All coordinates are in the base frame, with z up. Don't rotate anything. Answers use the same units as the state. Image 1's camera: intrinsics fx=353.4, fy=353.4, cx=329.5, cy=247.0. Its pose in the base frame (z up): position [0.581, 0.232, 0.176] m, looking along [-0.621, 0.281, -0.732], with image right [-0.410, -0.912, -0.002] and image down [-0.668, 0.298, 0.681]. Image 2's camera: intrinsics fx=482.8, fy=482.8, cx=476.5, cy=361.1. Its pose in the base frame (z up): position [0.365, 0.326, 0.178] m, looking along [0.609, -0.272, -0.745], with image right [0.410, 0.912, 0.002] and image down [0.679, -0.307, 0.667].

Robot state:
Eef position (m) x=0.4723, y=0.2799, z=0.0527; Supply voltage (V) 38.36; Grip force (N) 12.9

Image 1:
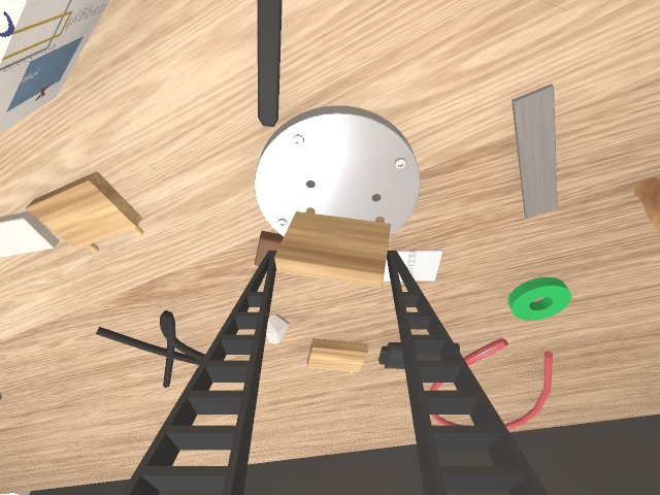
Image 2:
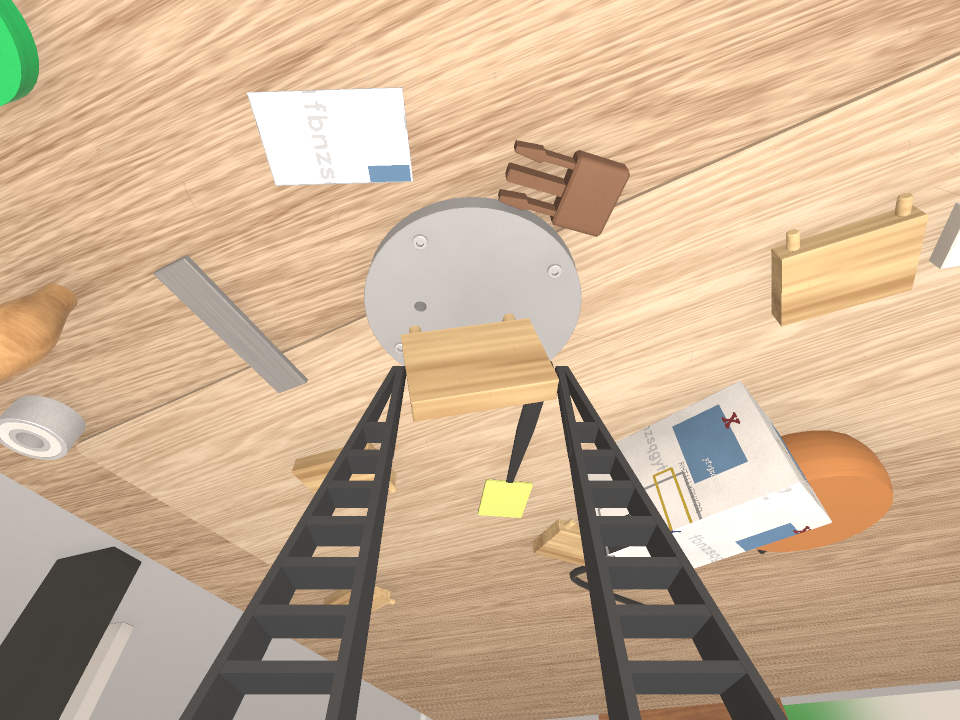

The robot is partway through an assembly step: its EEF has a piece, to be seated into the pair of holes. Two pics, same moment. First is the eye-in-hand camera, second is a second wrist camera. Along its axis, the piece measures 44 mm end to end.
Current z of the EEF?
0.0527 m
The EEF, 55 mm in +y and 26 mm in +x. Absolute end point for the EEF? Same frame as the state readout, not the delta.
x=0.4983, y=0.3349, z=0.0527
